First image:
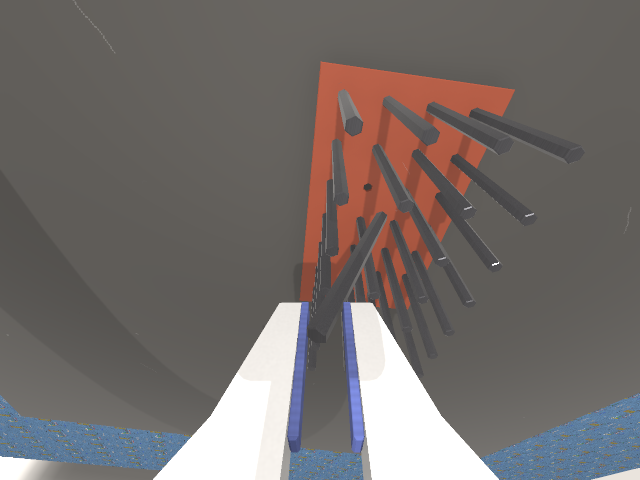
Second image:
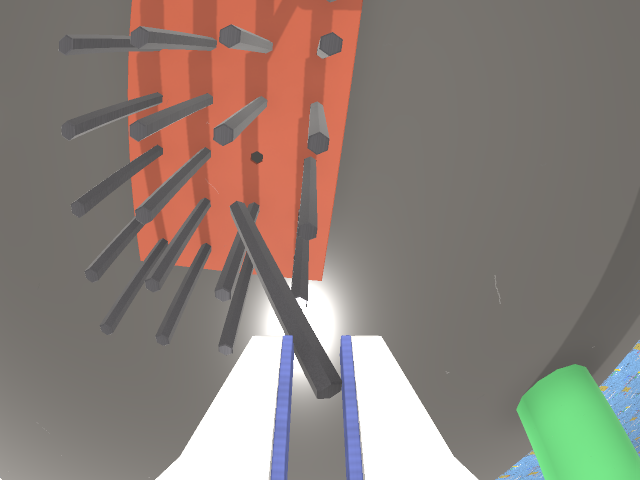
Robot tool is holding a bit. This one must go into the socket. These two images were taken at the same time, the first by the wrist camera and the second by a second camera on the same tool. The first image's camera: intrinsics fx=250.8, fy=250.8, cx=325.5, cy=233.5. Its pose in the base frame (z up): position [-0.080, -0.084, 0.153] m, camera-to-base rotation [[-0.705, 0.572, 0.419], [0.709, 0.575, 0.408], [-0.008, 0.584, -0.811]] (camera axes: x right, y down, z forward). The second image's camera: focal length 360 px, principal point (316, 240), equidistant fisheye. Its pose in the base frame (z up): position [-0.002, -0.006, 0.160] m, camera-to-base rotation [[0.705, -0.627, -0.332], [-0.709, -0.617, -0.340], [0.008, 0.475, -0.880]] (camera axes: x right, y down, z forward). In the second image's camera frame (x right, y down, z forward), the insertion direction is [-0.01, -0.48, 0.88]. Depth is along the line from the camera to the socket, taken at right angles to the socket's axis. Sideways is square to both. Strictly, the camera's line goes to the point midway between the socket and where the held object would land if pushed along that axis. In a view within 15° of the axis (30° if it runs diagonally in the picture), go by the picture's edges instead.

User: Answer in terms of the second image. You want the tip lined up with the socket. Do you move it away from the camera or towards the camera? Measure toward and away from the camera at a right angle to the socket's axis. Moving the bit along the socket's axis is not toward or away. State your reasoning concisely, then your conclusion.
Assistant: The second image: tip at (237, 207), socket at (256, 157)
The first image: tip at (381, 216), socket at (367, 187)
Let g be the gap along the axis, d the offset away from the second image's camera, and s the offset to the right in the second image
s ≈ 2.2 mm
In the second image it looks 17.8 mm out along the axis: 0.3 g + 0.95 d - 0.02 s = 17.8
In the first image it looks 15.1 mm out along the axis: 0.45 g - 0.57 d - 0.69 s = 15.1
Solving: g = 43.4 mm, d = 5.1 mm
So: towards
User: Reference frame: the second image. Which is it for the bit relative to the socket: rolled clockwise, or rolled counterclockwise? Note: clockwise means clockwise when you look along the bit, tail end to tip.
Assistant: counterclockwise
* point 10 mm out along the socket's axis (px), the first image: (369, 194)
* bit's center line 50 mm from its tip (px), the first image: (347, 278)
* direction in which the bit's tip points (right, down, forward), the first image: [0.39, -0.45, 0.80]
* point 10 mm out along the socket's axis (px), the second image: (253, 164)
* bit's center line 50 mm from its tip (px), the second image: (286, 308)
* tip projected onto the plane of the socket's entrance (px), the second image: (256, 169)
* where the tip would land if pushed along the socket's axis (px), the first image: (369, 179)
